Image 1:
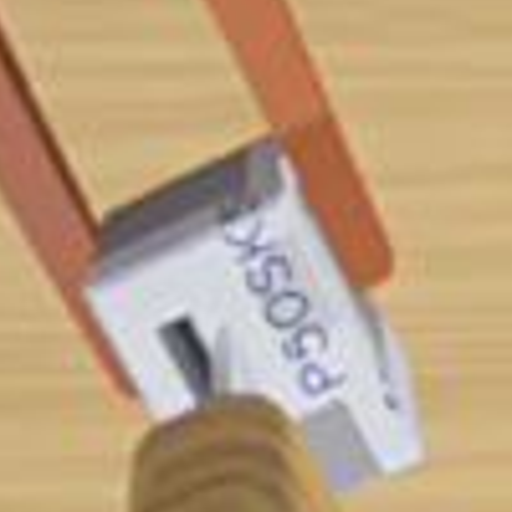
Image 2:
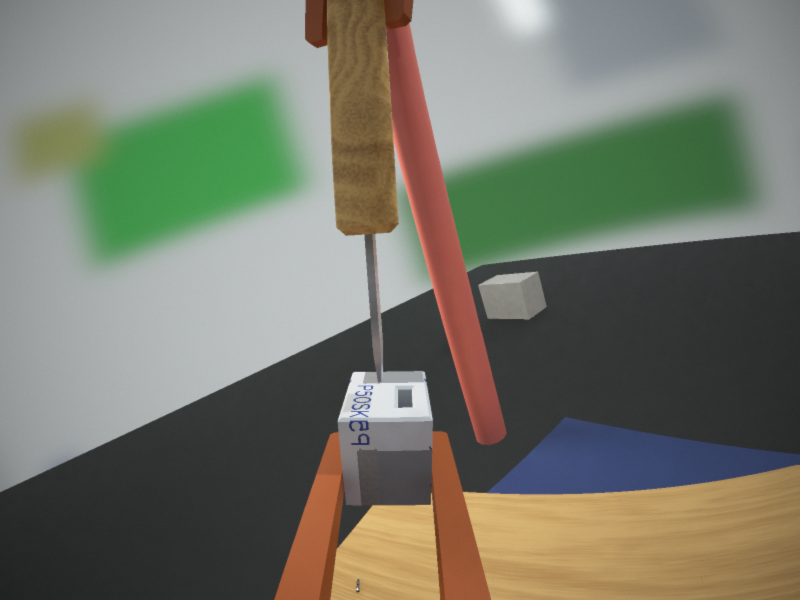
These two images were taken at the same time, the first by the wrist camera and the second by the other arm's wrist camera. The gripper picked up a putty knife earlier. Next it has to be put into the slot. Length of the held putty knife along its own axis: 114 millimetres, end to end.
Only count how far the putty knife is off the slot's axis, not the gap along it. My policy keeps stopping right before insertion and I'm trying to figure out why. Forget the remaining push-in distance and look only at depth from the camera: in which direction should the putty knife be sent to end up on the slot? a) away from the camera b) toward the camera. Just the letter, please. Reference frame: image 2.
a
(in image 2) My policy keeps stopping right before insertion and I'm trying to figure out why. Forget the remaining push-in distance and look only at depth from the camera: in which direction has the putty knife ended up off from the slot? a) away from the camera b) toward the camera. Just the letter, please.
b
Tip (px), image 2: (380, 376)
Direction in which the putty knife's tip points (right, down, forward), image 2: [0.06, 0.98, 0.18]
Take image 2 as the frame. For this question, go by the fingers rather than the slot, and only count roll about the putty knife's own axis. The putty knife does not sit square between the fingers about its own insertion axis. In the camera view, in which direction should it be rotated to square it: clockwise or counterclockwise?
Clockwise
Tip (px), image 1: (243, 358)
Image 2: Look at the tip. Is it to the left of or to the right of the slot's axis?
Left
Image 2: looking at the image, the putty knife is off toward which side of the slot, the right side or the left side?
the left side
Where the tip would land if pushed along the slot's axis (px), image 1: (244, 334)
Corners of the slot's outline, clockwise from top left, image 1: (152, 331), (186, 314), (243, 416), (209, 432)
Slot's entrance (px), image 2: (405, 395)
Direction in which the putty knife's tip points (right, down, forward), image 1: [-0.04, -0.23, 0.97]
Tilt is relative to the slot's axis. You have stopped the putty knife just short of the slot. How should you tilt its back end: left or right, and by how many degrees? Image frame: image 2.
Right, 2.3°
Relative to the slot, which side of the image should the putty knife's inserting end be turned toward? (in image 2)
Left
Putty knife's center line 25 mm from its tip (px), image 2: (373, 280)
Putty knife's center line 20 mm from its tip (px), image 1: (248, 437)
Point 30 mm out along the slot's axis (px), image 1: (185, 501)
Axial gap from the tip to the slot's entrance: 6.6 mm
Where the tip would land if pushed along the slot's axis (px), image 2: (381, 399)
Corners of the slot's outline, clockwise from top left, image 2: (397, 386), (411, 386), (413, 406), (397, 406)
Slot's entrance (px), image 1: (198, 374)
